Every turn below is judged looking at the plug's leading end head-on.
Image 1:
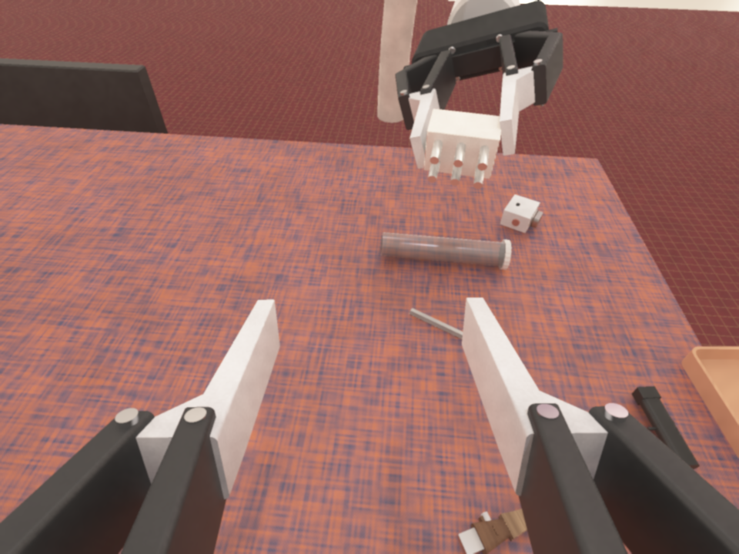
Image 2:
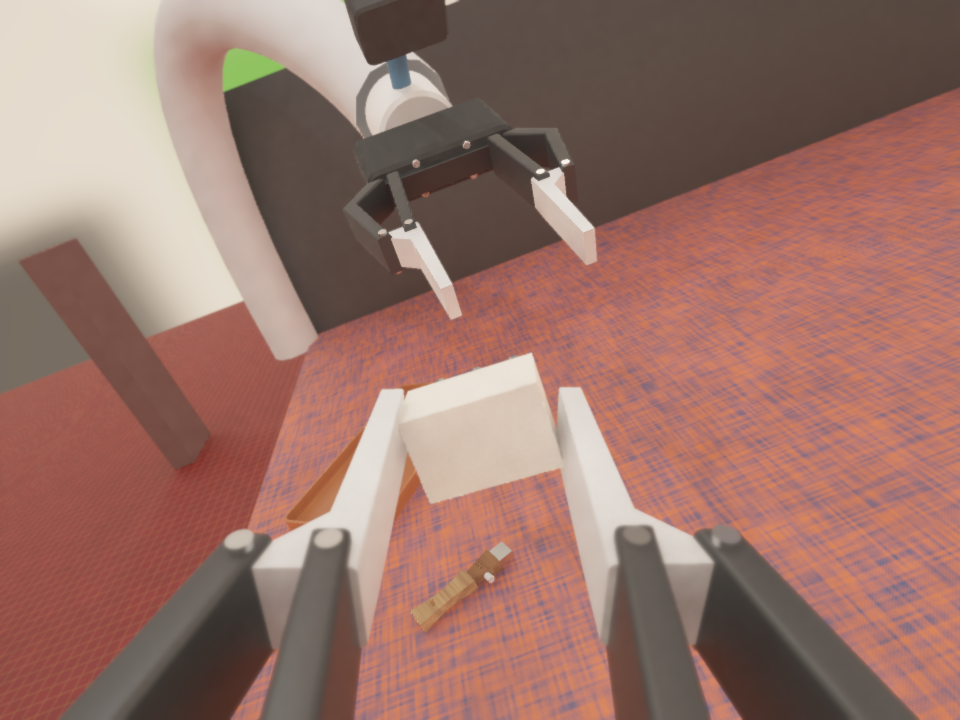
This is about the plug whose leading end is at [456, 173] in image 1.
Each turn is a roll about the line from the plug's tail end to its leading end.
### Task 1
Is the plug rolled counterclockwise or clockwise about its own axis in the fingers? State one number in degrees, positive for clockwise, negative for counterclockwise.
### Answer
18
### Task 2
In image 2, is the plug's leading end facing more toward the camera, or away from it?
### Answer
Away
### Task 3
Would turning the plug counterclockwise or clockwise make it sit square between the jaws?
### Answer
Counterclockwise
